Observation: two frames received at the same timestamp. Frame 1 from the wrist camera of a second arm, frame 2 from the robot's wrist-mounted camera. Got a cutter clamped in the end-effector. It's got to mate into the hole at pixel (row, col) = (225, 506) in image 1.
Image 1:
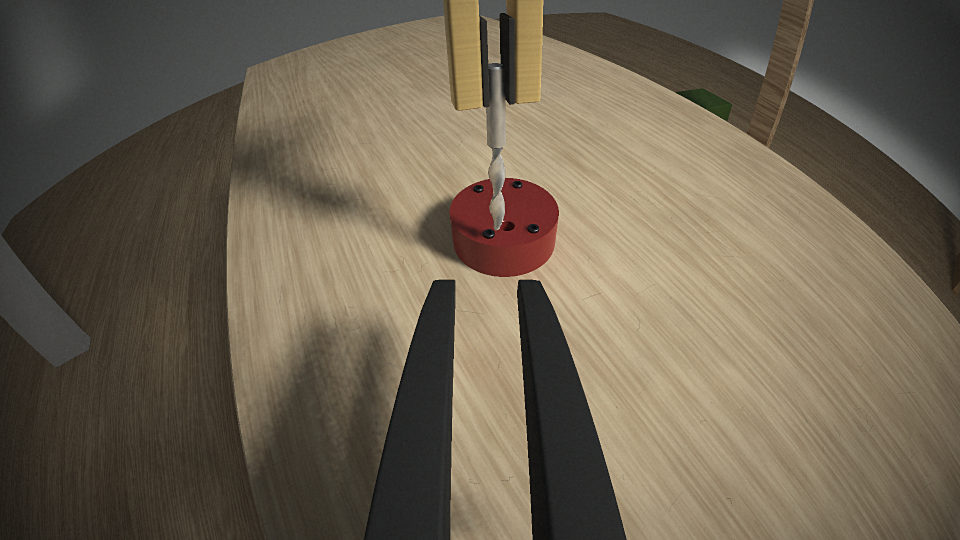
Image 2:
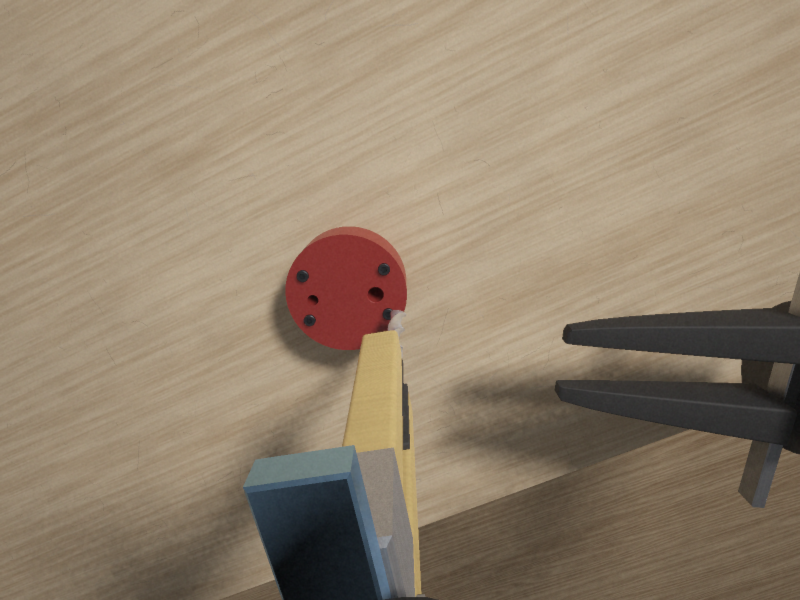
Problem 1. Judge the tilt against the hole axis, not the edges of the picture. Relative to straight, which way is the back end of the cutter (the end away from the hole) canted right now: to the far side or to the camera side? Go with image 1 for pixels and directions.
Far side

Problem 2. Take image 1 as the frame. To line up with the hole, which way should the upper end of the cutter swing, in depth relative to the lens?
Toward the lens

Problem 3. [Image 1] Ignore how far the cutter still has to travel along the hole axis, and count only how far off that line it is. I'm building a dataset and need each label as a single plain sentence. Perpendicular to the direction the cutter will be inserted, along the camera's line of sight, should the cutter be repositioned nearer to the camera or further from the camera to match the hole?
It should be repositioned further from the camera.

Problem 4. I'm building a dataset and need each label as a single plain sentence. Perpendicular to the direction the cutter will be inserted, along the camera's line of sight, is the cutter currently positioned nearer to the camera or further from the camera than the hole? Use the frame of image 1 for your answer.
It is positioned nearer to the camera.

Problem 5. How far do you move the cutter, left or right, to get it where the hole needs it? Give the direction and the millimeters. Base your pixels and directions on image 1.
5.1 mm right

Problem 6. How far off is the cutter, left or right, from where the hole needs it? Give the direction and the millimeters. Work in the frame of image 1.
5.1 mm left
